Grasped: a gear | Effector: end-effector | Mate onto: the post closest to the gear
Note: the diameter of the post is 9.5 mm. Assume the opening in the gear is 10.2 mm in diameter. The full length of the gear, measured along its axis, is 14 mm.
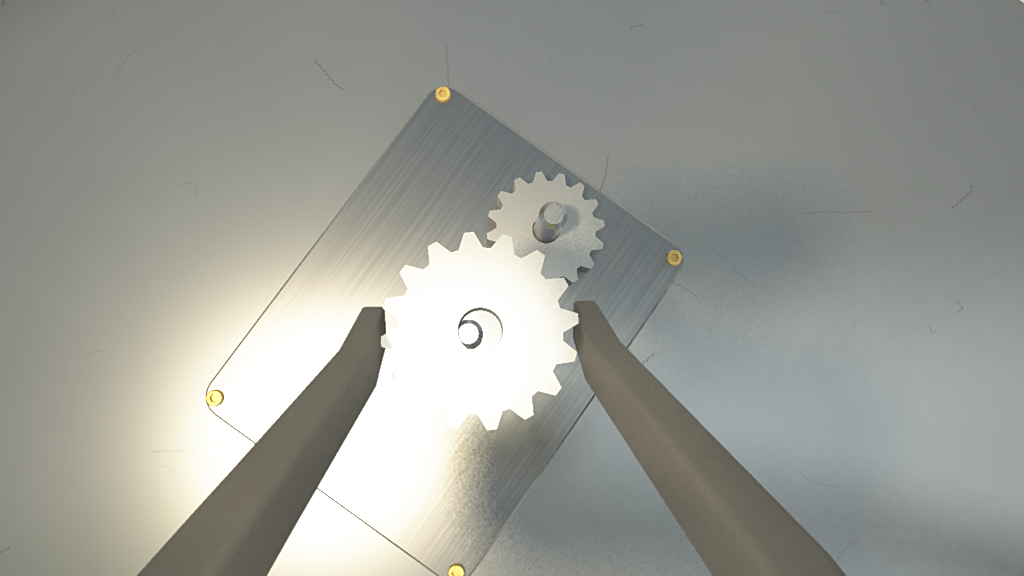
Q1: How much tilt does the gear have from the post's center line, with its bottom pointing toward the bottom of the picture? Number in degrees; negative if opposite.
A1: 0
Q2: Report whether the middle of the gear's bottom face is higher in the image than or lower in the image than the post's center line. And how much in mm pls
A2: Lower, 1 mm
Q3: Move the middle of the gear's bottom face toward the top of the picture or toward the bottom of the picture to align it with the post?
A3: Up
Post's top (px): [468, 333]
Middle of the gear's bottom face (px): [480, 331]
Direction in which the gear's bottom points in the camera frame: [-0.04, 0.09, 1.00]
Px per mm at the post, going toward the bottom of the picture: 3.1
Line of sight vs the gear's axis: 2°
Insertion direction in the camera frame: [-0.04, 0.09, 0.99]
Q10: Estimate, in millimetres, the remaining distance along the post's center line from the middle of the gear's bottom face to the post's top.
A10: Can't tell exactly from nearly end-on: probably 41 to 66 mm. A look from the side would settle it.
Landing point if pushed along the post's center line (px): [480, 338]
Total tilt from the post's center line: 0°
